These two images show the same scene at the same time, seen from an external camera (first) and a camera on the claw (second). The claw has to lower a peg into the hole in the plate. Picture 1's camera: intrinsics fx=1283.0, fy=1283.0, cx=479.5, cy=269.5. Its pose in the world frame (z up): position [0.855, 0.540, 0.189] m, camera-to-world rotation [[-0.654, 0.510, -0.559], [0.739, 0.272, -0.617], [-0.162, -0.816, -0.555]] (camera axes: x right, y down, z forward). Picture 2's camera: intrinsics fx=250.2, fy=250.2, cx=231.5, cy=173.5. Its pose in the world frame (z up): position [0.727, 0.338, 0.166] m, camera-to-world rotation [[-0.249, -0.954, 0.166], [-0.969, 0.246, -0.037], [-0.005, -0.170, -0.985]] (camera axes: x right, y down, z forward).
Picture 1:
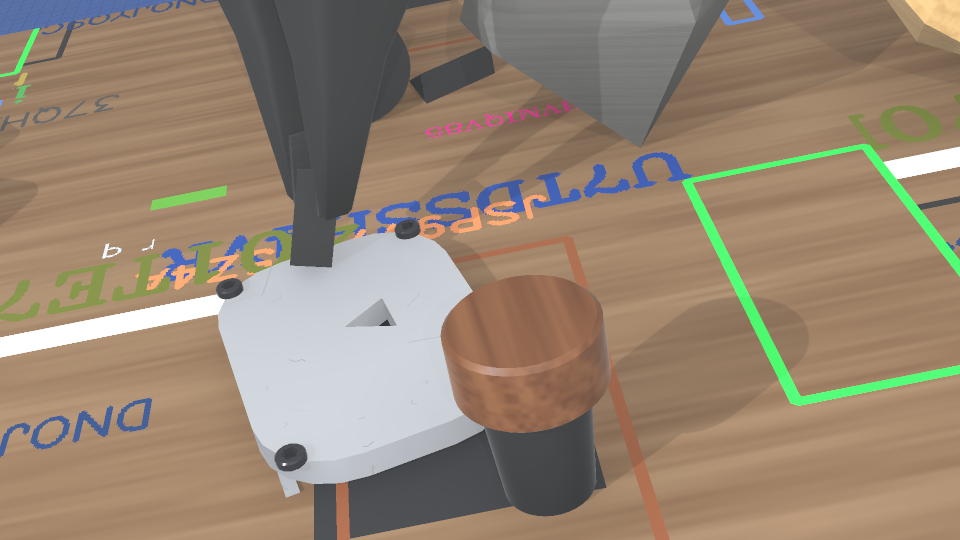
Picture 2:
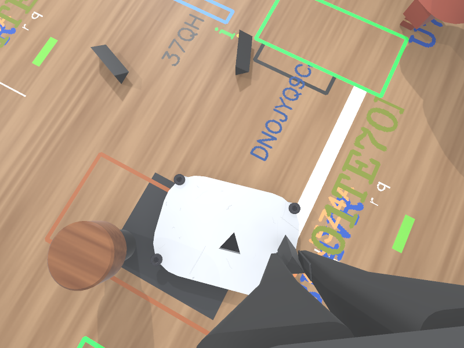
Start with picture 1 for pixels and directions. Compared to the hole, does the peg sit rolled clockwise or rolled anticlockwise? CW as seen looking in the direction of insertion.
anticlockwise

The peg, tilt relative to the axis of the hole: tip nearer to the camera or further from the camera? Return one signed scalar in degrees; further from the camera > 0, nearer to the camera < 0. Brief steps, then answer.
Tip at [310, 260]
10 mm back along its center line: [313, 225]
If it were straight, that would be at [300, 227]
The difference has a component of 0.3 px further from the camera
At about 2.06 px/mm, that's 0.3 / 2.06 = 0.1 mm
Its back end leans asin(0.1 / 10) = 1° that way, so its tip points nearer to the camera
Final answer: -1

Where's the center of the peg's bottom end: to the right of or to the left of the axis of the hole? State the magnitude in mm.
left, 11.1 mm

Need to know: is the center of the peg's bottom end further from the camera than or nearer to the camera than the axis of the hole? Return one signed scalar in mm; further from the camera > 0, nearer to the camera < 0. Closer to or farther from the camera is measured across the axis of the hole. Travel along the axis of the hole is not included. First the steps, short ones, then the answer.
Tip at [310, 260], hole at [374, 316]
Gap along the axis ≈ 1.4 mm
Pushed straight in, it lands at [311, 265]
Its miss has a component of 65.5 px further from the camera
Scale that way ≈ 2.29 px/mm
Offset = 65.5 / 2.29 = 28.6 mm
Final answer: 28.6
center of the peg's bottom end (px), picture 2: [286, 244]
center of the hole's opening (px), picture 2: [231, 244]
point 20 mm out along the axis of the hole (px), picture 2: [230, 249]
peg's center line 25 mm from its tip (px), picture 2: [292, 266]
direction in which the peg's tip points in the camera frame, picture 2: [0.10, -0.13, 0.99]
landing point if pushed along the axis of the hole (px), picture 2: [285, 244]
